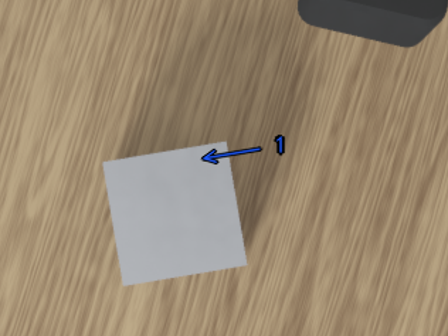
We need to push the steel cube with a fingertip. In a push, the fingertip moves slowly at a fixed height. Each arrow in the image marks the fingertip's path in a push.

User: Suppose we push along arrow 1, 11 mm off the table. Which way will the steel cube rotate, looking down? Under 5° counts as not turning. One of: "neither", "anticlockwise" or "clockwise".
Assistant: anticlockwise

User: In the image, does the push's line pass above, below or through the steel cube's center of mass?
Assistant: Above it

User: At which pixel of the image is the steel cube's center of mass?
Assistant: (174, 216)

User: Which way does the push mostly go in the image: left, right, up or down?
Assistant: left

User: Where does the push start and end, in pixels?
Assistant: From (259, 149) to (204, 158)
